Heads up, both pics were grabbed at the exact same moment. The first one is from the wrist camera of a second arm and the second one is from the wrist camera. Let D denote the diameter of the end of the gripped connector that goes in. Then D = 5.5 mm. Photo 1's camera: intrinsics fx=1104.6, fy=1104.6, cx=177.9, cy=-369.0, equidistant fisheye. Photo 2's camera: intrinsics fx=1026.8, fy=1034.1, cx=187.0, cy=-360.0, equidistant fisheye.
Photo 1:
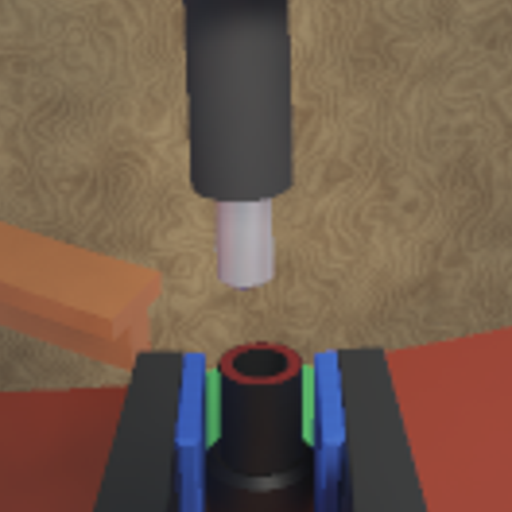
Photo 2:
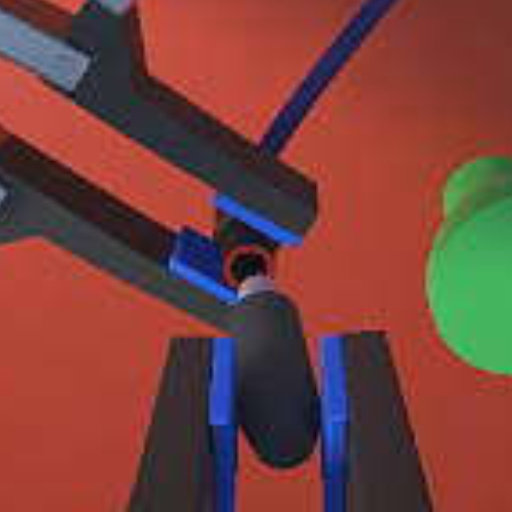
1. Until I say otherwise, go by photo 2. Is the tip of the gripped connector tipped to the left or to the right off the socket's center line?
left
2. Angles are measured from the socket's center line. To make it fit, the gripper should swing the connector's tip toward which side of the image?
Right
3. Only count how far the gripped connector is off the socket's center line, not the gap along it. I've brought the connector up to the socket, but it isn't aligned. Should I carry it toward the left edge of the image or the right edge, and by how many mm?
The left edge, 1.3 mm
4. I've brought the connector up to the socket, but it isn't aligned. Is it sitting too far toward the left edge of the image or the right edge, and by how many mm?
The right edge, 1.3 mm
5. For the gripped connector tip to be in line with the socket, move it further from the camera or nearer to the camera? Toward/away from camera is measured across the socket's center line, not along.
further
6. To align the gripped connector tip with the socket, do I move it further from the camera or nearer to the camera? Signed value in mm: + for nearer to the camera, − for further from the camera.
-0.9
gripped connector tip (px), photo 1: (245, 281)
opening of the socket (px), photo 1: (260, 363)
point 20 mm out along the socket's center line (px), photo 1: (260, 194)
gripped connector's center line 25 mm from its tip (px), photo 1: (237, 47)
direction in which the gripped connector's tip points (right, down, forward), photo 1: [0.04, 0.99, -0.12]
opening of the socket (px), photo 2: (249, 268)
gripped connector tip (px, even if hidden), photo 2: (258, 288)
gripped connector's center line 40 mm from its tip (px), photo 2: (282, 430)
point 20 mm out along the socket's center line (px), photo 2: (251, 324)
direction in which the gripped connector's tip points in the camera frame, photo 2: [0.00, 0.18, 0.98]
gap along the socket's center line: 9.8 mm
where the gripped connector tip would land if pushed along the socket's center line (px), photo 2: (257, 262)
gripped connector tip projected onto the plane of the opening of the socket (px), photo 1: (245, 360)
